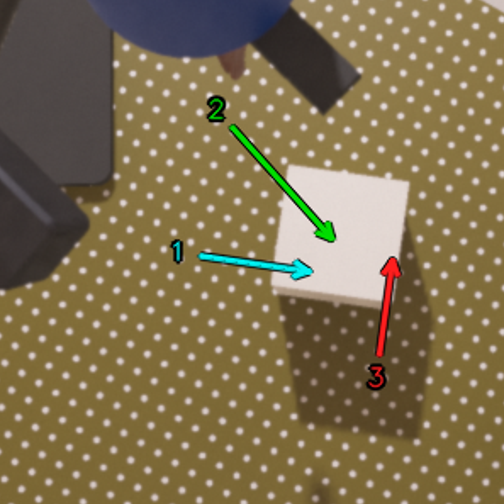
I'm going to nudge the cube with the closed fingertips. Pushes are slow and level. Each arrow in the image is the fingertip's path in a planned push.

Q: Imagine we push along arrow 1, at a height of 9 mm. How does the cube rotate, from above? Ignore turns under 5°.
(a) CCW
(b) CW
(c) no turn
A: a
